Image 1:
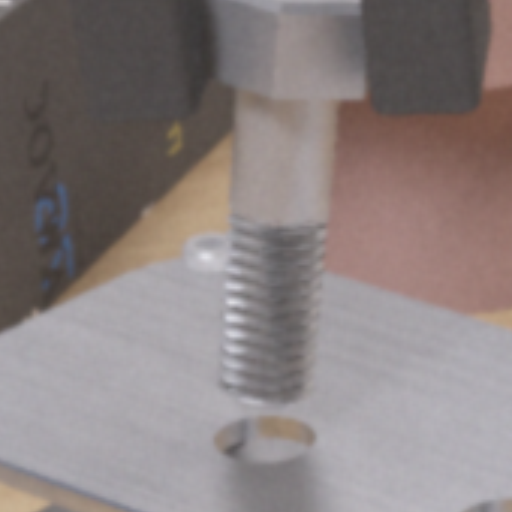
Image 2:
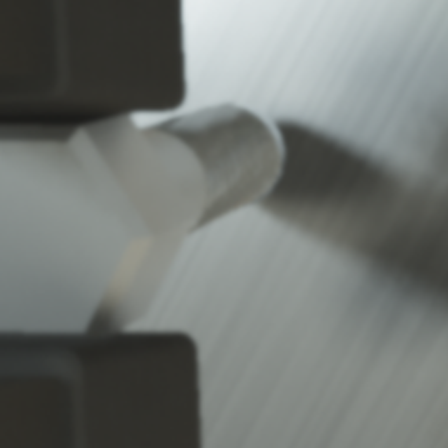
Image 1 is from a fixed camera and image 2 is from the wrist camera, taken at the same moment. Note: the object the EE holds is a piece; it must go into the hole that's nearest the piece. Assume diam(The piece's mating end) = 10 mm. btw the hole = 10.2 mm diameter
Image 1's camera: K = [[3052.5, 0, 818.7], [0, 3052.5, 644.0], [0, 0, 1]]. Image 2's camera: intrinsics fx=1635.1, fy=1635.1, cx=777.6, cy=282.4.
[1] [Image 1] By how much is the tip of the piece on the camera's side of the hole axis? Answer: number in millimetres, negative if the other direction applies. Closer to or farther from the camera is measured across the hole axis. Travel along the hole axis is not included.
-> -1.8
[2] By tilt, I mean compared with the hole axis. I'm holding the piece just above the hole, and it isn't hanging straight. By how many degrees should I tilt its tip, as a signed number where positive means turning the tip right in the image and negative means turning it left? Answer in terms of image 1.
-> 8°
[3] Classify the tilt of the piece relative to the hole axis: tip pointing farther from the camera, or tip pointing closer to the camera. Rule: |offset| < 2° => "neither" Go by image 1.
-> Closer
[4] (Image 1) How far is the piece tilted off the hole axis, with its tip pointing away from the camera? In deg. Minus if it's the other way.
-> -5
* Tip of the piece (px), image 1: (264, 392)
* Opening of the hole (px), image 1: (265, 438)
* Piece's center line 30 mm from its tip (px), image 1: (287, 102)
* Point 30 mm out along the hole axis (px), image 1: (247, 159)
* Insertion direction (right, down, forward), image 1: [-0.04, 0.86, 0.52]
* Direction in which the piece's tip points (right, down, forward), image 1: [-0.15, 0.90, 0.41]
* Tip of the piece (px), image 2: (231, 154)
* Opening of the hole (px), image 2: (234, 154)
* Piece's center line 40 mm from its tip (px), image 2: (32, 233)
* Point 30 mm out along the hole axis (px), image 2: (60, 165)
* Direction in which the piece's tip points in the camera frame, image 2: [0.03, -0.22, 0.98]
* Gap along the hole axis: 4.3 mm
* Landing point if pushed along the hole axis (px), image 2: (251, 153)
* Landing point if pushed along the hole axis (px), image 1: (266, 430)
